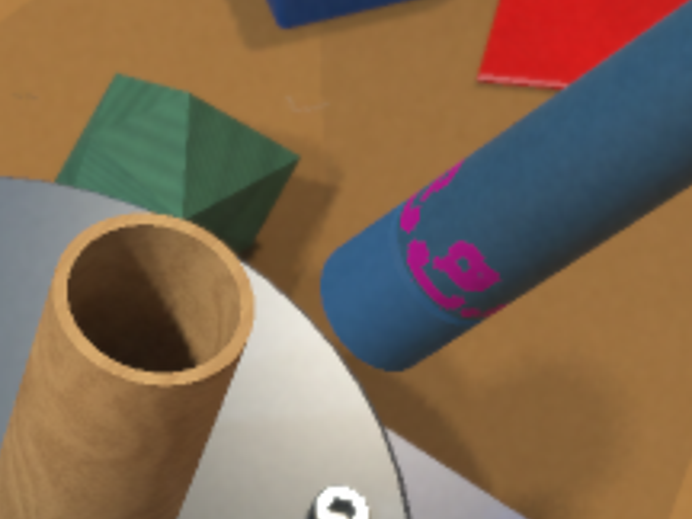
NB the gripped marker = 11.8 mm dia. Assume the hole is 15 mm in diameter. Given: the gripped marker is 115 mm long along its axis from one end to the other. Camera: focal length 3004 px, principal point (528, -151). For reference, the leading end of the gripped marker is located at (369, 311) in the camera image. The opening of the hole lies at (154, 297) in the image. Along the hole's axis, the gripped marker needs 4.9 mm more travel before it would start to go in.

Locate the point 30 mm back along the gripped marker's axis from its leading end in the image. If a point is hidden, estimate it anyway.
(599, 155)
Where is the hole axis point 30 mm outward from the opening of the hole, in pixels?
(230, 81)
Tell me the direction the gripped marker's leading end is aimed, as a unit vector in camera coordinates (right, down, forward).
[-0.63, 0.50, 0.59]
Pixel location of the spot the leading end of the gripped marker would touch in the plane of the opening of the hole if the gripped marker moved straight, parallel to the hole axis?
(355, 343)
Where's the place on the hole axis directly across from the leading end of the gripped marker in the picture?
(166, 264)
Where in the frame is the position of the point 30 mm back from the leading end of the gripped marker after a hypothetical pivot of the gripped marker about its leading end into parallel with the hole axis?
(464, 95)
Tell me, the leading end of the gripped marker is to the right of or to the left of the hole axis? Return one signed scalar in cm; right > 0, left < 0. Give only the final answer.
+1.73
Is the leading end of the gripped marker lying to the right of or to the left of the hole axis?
Right
